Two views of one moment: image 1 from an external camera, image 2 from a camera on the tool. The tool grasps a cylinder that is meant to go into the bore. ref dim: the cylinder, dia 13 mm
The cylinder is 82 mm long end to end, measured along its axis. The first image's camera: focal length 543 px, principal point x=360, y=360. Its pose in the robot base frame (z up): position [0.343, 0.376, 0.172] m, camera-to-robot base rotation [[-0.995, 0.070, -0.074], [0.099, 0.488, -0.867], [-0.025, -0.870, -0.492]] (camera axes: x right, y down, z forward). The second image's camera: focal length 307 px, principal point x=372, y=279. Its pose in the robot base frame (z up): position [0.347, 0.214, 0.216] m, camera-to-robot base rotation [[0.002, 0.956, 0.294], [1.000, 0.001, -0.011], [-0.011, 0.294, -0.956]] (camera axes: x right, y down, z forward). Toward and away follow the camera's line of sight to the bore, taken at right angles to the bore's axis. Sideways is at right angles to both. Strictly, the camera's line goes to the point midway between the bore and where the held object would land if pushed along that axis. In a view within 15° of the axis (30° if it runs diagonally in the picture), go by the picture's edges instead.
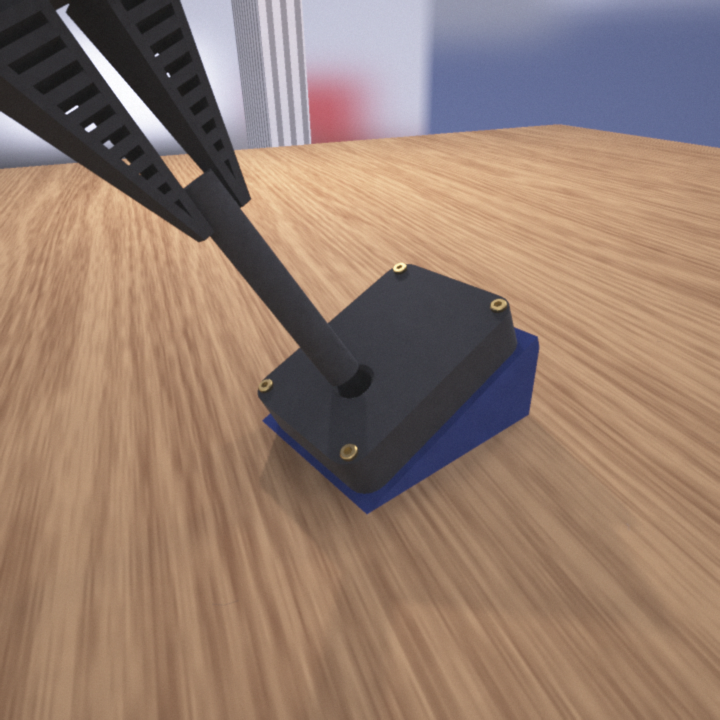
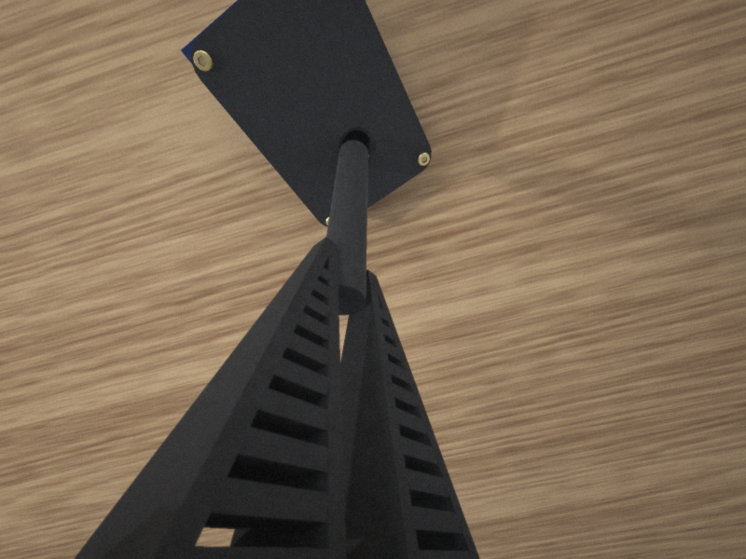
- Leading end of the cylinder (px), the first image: x=343, y=373
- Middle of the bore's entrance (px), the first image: x=352, y=381
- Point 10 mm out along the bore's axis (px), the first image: x=343, y=363
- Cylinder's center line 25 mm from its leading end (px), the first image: x=304, y=323
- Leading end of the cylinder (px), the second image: x=353, y=154
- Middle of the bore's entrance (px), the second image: x=357, y=147
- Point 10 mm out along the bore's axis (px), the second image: x=361, y=153
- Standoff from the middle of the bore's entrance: 3.3 mm
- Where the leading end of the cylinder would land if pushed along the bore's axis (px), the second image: x=352, y=152
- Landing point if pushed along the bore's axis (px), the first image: x=346, y=379
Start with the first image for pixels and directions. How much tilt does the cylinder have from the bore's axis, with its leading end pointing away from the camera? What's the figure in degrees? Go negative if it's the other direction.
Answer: -13.9
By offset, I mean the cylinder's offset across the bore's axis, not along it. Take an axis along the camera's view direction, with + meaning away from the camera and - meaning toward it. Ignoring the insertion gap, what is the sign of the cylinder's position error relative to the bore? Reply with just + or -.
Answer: +
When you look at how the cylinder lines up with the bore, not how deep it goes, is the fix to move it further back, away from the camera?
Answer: No
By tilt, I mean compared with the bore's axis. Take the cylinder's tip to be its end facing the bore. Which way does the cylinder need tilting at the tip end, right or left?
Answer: Left
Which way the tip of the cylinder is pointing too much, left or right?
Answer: It points too much to the right.
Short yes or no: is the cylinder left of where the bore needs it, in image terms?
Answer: Yes
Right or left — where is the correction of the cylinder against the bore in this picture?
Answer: Right
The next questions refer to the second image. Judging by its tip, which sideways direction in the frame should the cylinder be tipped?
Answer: Left
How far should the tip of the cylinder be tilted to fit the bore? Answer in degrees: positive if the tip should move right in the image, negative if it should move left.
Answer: -11.9°
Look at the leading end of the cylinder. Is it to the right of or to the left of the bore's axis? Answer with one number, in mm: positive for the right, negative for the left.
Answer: -2.3
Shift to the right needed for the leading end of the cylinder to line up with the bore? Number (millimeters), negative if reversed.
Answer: 2.3
